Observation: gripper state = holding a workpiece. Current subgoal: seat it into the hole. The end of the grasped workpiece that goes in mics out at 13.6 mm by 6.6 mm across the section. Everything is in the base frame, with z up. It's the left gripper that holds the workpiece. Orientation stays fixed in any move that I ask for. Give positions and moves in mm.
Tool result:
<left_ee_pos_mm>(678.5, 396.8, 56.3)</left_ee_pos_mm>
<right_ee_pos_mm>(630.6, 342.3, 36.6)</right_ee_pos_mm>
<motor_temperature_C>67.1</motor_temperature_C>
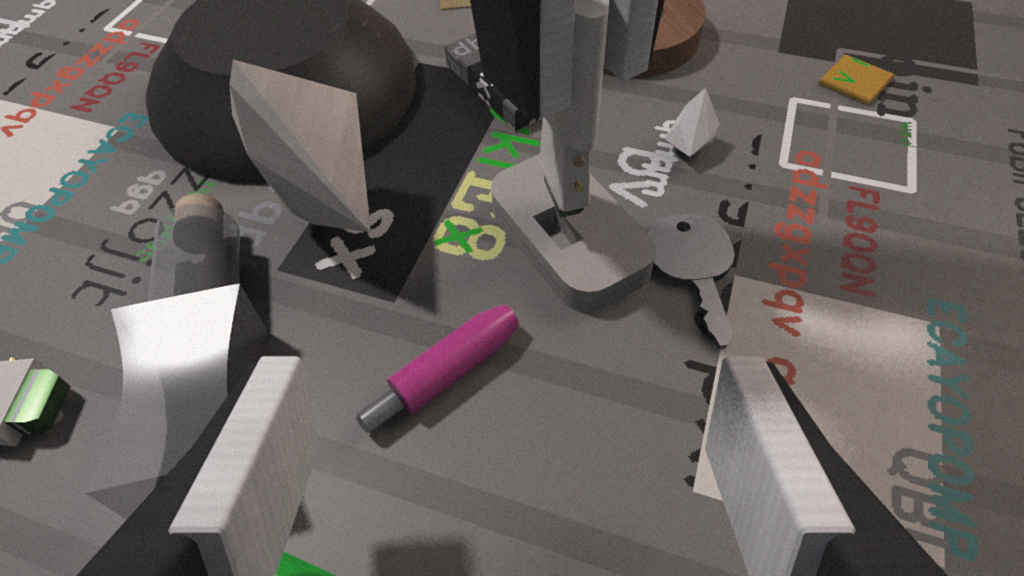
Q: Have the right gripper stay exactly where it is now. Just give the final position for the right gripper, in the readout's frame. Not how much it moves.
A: (630.6, 342.3, 36.6)
